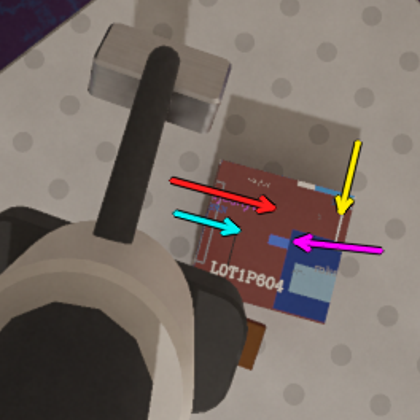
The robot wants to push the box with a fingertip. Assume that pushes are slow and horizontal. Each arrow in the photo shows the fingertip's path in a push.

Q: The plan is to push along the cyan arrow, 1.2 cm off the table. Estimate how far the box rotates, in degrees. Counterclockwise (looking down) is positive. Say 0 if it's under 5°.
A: 0
